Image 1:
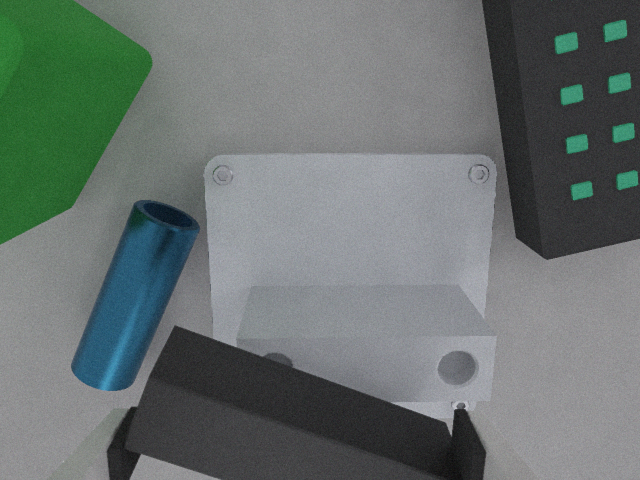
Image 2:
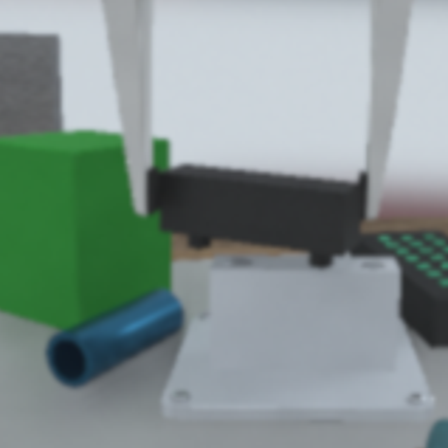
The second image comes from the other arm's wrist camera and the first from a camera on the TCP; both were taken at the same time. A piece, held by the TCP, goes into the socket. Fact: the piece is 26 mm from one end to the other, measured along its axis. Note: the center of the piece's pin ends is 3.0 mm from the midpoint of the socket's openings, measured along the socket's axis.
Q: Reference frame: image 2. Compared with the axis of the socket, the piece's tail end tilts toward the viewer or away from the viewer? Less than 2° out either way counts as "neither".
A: toward

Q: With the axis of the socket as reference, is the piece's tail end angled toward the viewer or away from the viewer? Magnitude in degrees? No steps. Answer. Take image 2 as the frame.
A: toward, 3°

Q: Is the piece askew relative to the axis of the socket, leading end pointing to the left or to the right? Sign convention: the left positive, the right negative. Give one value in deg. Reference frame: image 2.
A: 0

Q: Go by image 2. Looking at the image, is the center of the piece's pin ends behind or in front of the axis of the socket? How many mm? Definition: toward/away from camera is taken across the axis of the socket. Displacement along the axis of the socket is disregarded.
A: in front, 3 mm

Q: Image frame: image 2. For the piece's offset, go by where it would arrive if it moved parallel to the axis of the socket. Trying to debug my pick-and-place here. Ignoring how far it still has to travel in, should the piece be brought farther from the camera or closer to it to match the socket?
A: Farther

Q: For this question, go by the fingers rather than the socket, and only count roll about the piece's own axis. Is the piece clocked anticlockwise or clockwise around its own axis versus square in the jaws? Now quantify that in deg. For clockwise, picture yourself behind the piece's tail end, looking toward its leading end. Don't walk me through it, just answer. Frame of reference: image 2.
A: clockwise, 22°

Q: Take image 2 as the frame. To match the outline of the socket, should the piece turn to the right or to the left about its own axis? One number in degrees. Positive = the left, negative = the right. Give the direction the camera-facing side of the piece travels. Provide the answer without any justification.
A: -23

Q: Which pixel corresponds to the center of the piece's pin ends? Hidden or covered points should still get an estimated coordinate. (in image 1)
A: (301,388)

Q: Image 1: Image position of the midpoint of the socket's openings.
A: (366,370)

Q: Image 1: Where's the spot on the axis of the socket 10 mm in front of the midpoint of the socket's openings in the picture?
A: (370,393)

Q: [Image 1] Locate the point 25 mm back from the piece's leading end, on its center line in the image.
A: (299,464)

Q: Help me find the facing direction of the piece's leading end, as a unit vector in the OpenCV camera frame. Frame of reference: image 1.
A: [-0.02, -0.32, 0.95]

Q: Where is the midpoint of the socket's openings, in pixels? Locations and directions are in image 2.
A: (305,263)

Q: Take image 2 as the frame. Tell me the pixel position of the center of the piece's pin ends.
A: (258,255)

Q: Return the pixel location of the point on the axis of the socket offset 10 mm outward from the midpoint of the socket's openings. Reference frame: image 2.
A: (306,233)

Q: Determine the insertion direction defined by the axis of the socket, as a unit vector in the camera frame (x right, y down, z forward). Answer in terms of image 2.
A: [-0.03, 0.98, 0.20]

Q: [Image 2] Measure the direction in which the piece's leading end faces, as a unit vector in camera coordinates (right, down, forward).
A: [-0.03, 0.97, 0.24]

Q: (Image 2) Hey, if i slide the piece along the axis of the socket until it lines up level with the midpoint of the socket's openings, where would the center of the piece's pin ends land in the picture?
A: (258,264)

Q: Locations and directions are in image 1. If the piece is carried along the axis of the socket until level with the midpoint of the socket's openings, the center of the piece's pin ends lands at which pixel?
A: (301,381)
